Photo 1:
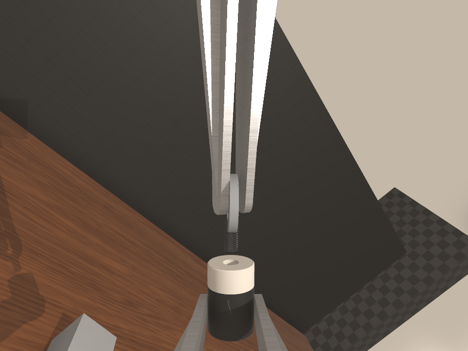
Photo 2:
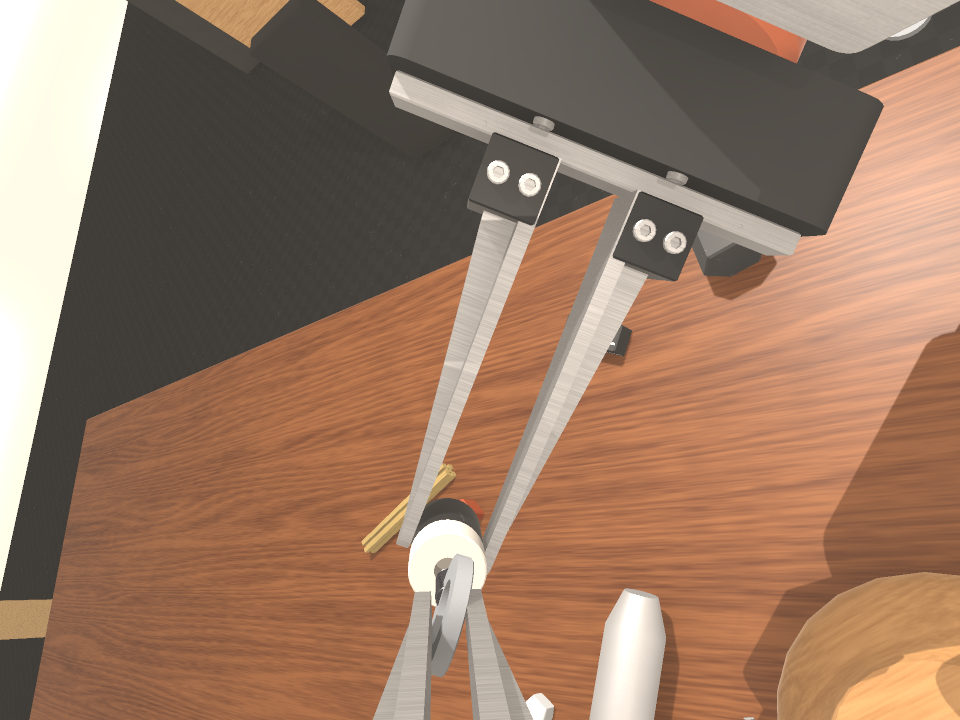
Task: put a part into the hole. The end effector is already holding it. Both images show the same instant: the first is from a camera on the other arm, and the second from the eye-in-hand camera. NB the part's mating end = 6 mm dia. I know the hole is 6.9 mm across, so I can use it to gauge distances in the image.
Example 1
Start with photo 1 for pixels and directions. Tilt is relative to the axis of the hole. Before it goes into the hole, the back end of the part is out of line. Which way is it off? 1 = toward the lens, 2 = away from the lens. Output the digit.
1
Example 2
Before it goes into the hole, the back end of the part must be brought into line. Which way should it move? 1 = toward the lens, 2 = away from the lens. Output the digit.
2
